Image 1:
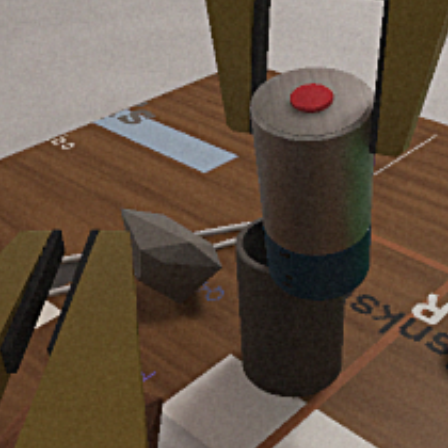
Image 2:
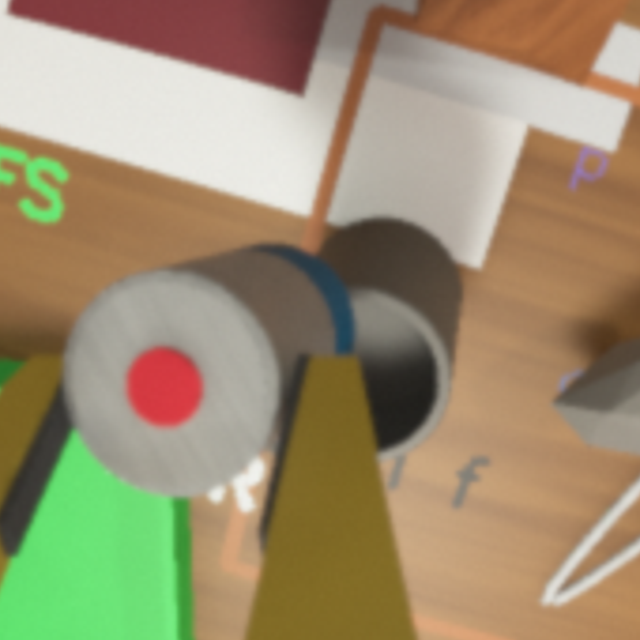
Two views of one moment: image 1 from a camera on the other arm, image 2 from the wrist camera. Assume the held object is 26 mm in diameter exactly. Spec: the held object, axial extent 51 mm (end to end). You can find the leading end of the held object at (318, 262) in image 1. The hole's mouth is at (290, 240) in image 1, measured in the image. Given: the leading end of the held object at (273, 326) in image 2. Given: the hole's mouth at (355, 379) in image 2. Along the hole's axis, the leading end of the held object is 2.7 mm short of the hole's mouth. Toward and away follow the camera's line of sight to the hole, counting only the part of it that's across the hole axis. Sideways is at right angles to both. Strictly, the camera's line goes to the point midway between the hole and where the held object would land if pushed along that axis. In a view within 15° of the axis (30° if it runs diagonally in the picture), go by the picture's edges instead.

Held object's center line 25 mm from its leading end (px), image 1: (315, 189)
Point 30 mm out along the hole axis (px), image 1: (290, 142)
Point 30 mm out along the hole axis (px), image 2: (326, 464)
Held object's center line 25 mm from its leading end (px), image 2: (228, 351)
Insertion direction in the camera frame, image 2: [0.02, -0.36, 0.93]
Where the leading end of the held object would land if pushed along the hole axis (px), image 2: (276, 320)
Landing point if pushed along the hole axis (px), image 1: (318, 270)
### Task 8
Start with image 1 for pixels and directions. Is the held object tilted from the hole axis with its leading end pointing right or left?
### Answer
Right
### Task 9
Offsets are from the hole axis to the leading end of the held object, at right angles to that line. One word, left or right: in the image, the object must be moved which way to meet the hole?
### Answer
left
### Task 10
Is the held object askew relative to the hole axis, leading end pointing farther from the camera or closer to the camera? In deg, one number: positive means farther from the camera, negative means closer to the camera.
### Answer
+12
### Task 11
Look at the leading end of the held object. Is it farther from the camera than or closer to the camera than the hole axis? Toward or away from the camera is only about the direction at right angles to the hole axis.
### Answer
Closer
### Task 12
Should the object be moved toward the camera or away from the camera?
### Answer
away from the camera
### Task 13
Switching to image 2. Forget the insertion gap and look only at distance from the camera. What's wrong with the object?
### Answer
Too close to the camera.
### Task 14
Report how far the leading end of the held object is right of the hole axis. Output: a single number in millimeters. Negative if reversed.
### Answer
-15.0
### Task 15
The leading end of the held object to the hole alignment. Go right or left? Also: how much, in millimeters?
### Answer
15.0 mm right
